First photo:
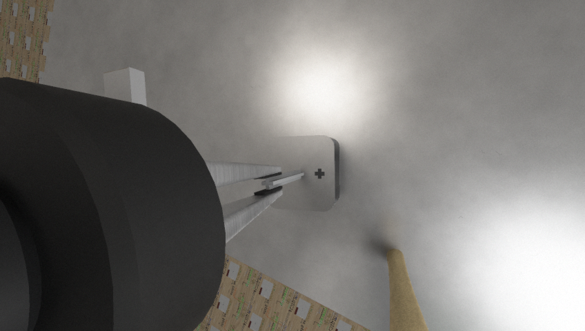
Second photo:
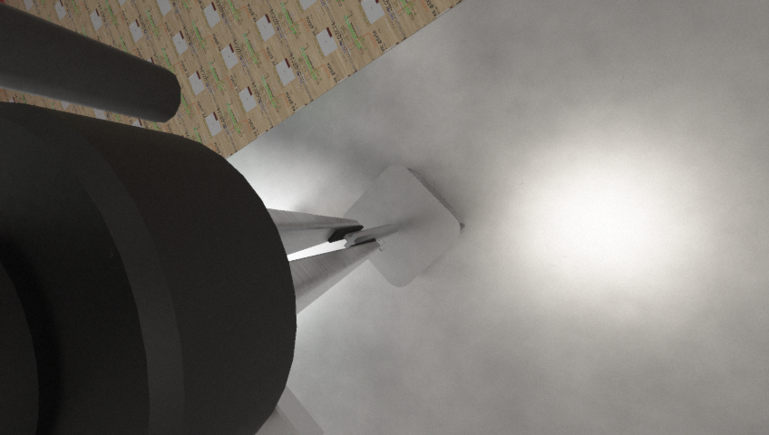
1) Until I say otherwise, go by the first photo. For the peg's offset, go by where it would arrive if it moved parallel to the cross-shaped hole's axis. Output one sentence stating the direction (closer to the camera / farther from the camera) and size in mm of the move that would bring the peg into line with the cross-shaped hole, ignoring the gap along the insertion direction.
Move it 18 mm closer to the camera.
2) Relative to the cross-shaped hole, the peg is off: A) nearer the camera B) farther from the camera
B
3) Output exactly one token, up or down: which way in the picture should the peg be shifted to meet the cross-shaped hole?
down
